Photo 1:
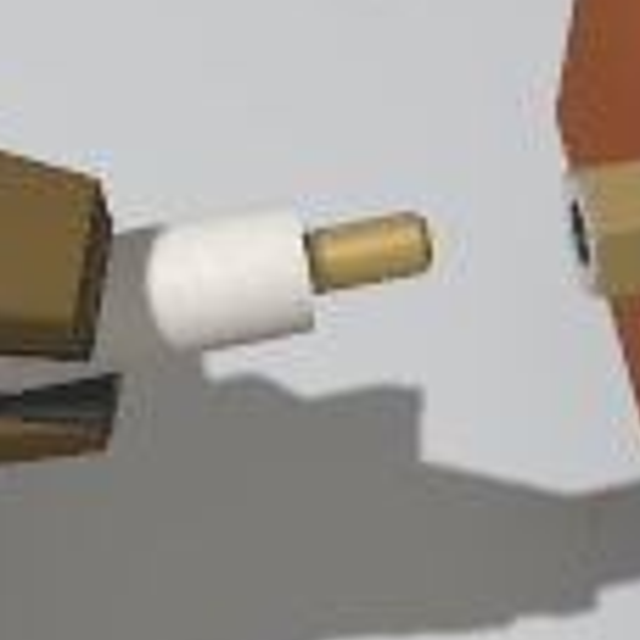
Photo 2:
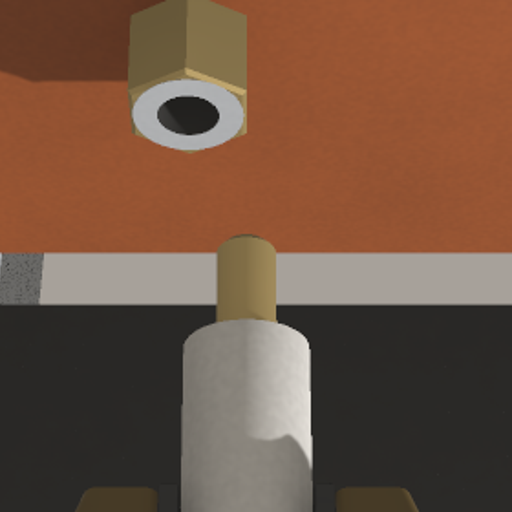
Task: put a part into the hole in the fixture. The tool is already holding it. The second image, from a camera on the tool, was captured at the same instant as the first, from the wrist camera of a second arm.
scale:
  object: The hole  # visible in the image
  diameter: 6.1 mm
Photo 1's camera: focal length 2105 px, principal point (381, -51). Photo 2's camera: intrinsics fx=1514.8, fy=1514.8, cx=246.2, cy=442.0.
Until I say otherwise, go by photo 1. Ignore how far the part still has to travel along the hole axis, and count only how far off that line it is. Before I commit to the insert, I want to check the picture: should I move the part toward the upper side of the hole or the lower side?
Move it toward the lower side in the picture.
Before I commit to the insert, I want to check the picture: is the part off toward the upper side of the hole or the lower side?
It's off toward the upper side in the picture.
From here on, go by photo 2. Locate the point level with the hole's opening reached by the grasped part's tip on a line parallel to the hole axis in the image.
(246, 121)
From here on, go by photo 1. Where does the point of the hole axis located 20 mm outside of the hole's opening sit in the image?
(359, 271)
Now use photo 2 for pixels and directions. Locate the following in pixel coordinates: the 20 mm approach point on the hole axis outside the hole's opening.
(184, 292)
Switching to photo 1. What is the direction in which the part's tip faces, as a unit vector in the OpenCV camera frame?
[0.97, -0.17, 0.15]
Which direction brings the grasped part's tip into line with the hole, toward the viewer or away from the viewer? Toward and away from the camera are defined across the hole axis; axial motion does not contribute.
away
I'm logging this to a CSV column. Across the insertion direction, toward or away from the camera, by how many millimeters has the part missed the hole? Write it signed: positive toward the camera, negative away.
5.5
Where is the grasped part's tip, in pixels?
(427, 240)
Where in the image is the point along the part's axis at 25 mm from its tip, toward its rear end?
(137, 297)
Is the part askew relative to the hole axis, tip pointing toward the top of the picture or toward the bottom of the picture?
up
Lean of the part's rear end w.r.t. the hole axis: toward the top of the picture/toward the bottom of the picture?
down
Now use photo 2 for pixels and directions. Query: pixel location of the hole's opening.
(188, 115)
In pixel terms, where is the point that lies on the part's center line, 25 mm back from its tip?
(246, 493)
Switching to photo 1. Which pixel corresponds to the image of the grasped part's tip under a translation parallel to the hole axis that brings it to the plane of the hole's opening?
(589, 213)
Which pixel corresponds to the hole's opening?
(580, 234)
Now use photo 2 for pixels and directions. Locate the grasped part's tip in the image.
(246, 244)
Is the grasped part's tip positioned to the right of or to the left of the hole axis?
right
